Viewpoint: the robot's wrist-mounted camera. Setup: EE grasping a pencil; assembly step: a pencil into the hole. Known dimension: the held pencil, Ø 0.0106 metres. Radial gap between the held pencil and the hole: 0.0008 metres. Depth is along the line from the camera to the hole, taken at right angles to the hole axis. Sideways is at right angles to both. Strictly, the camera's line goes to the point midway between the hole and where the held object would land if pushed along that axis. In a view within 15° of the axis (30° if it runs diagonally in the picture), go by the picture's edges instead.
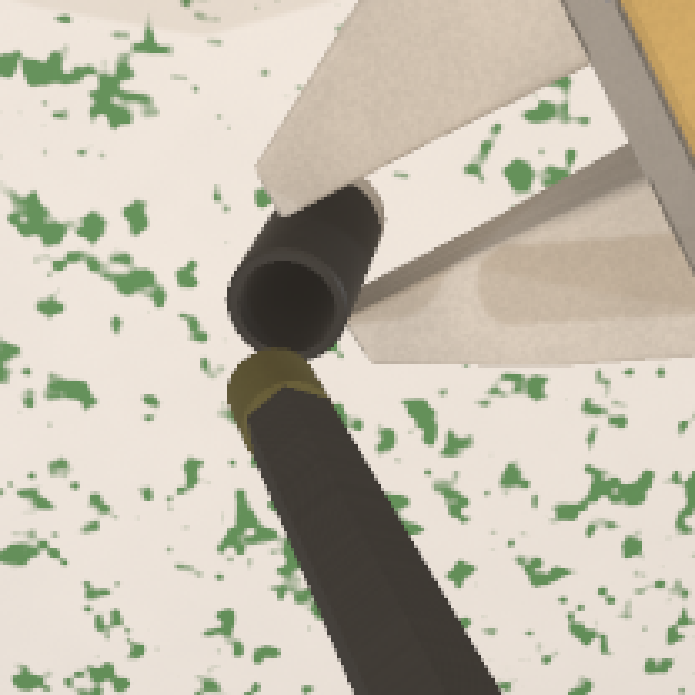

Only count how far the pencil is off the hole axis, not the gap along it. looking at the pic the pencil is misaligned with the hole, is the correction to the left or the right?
to the left
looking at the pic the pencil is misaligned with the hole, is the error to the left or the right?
to the right
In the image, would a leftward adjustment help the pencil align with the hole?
Yes
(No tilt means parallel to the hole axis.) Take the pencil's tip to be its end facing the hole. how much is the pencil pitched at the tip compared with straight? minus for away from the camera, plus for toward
-13°
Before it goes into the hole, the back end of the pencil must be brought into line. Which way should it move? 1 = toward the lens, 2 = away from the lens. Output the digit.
2
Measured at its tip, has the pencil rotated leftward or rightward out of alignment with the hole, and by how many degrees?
Leftward, 19°
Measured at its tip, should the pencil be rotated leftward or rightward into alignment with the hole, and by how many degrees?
Rightward, 19°
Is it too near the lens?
No
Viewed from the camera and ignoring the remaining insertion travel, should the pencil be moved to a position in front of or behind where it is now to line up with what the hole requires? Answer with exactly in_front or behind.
in_front
